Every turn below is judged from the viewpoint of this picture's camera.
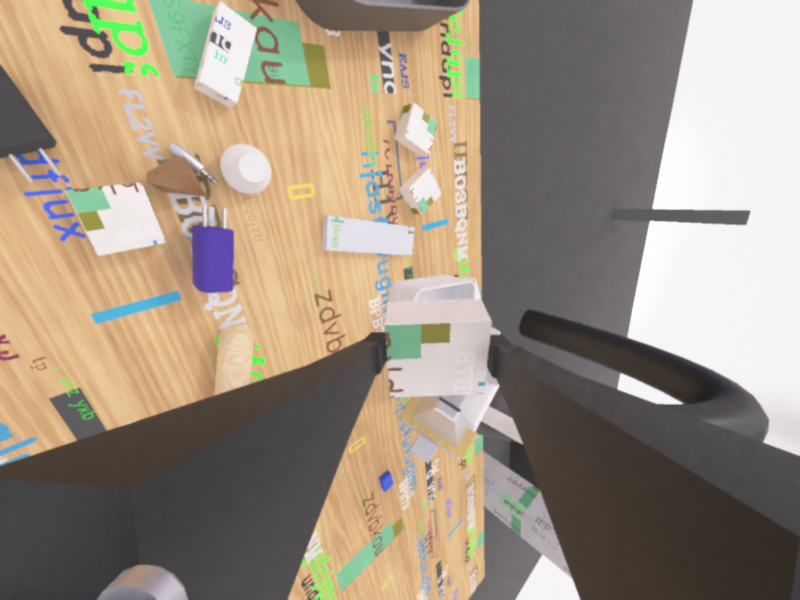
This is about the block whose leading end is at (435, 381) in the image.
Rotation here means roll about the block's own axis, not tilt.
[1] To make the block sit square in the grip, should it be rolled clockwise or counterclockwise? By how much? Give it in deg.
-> Clockwise, 6°

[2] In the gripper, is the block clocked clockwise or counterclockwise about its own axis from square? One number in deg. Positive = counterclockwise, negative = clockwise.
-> +6
